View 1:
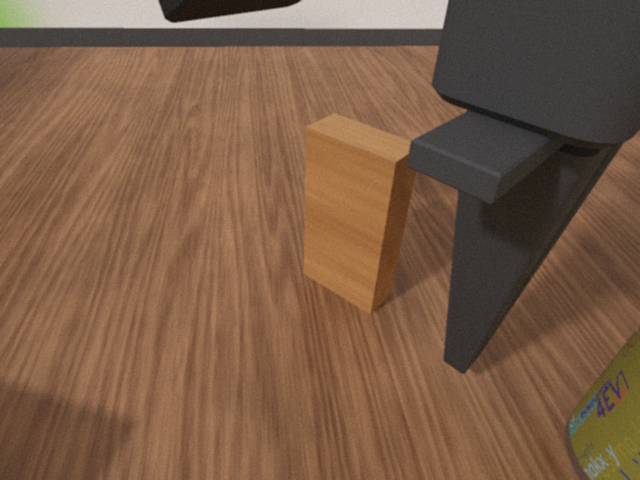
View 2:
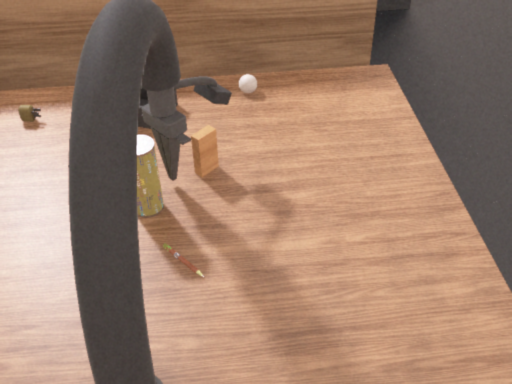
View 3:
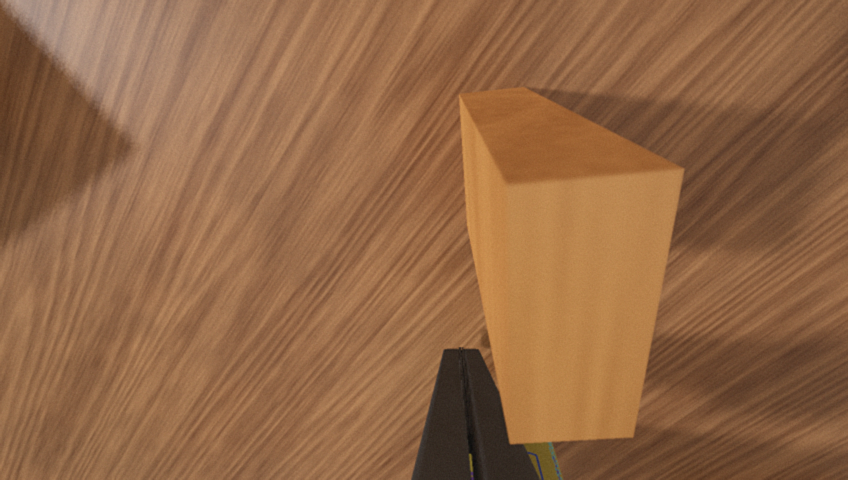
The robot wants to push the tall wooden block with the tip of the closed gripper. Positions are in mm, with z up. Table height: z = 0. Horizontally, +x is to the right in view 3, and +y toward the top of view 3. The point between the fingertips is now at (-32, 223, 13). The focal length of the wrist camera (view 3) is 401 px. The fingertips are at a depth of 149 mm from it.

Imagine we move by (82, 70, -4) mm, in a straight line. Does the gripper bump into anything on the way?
No.

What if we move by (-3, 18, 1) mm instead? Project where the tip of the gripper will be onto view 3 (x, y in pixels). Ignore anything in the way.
(454, 318)

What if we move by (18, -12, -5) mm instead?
(505, 370)

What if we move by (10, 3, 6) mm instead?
(489, 362)

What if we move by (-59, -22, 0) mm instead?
(310, 395)
